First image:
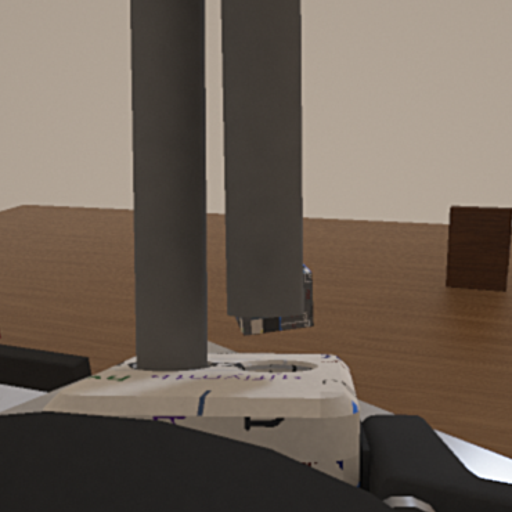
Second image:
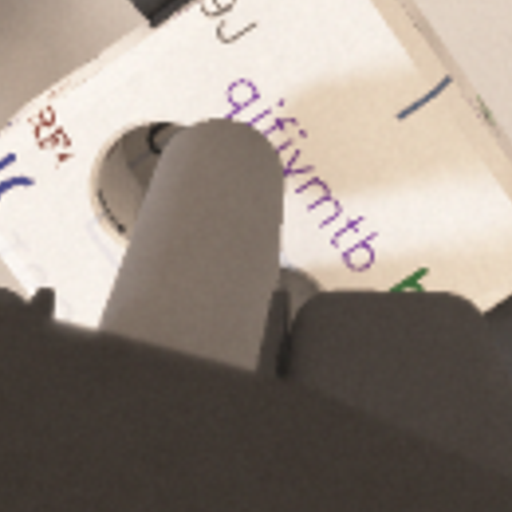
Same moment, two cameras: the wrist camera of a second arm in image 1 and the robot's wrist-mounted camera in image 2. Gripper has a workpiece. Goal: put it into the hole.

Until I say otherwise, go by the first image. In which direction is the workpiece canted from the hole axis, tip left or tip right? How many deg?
Right, 1°
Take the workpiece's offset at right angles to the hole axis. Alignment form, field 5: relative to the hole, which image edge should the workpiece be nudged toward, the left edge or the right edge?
Right edge
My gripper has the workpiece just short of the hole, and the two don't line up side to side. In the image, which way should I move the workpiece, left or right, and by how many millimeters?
Right, 1.5 mm
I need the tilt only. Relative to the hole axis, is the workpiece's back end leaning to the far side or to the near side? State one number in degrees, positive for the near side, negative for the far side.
1
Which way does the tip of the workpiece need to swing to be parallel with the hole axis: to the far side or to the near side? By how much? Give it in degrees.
Near side, 1°
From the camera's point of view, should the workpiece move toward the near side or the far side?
Toward the far side.
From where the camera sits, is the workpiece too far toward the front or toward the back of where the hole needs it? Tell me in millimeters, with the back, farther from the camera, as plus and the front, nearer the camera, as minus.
-6.2 mm
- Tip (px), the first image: (265, 313)
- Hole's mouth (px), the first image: (275, 365)
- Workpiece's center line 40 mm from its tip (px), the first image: (261, 18)
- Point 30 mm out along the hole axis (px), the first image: (276, 165)
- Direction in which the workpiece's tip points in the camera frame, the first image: [0.01, 0.99, 0.10]
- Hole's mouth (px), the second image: (162, 188)
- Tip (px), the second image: (220, 181)
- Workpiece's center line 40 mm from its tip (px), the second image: (186, 339)
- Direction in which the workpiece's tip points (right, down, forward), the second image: [-0.03, -0.17, 0.99]
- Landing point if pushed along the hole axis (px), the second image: (227, 158)
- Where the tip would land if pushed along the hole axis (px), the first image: (265, 372)
